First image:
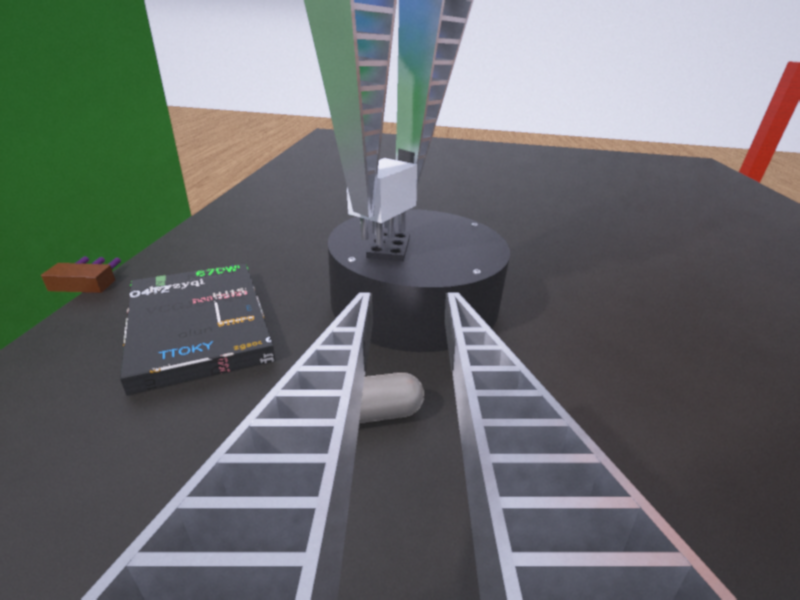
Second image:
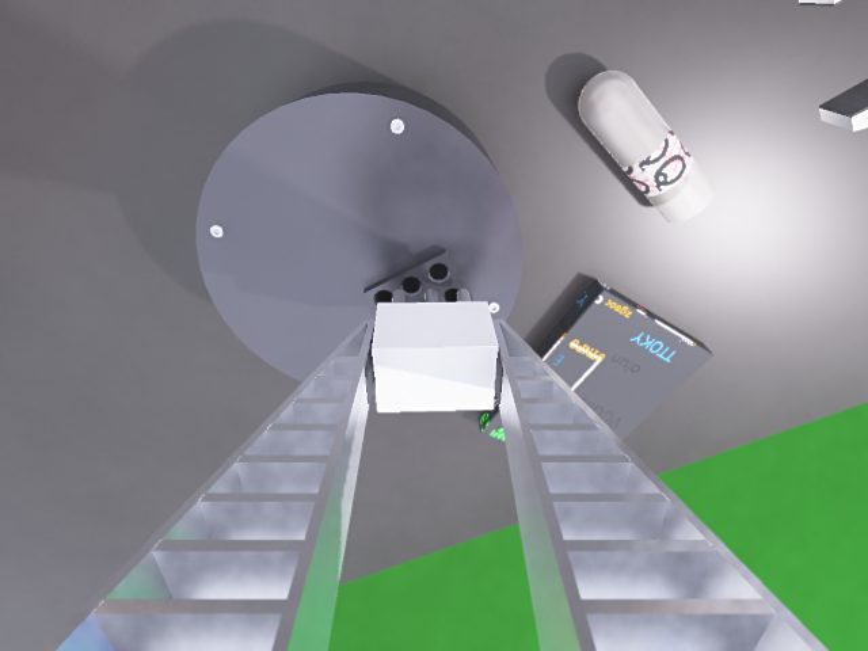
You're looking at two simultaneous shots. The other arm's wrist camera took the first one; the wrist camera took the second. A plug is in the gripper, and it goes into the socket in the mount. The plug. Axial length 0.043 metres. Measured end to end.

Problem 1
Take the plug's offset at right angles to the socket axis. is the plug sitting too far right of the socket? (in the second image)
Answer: yes

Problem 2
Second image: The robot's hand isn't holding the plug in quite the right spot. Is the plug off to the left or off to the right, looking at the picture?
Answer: It's off to the right.

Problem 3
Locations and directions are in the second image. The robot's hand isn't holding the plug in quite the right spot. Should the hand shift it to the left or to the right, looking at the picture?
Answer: It should shift it to the left.

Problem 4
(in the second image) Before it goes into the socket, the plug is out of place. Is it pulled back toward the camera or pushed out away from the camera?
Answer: Pushed out

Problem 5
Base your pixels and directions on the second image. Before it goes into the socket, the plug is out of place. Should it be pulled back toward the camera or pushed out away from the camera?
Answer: Pulled back

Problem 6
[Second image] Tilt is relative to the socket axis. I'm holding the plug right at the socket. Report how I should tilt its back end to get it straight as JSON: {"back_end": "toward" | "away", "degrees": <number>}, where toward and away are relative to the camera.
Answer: {"back_end": "toward", "degrees": 2.0}

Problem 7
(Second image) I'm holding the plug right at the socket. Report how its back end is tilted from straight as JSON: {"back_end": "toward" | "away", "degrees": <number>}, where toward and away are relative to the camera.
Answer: {"back_end": "away", "degrees": 2.0}

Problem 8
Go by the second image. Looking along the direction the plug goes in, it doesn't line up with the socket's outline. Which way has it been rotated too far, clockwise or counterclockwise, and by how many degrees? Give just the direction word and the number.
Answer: clockwise 27.9

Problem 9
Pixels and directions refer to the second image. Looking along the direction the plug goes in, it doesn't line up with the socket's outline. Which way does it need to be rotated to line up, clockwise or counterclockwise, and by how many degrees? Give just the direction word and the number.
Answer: counterclockwise 27.9
